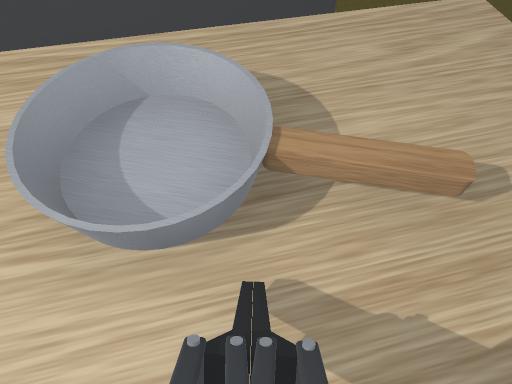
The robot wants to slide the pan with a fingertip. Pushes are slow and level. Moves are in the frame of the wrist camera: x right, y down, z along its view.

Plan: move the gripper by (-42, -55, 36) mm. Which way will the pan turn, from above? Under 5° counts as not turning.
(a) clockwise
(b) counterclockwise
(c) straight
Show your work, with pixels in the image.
The push goes from (252, 293) to (183, 184).
In the image, it goes mostly up.
The center of mass is at (168, 149). Projected to the push's height, it's at (169, 153).
The push's line passes through the center of mass.
Pushing up, through the center of mass, slides it with almost no turn.
Answer: c
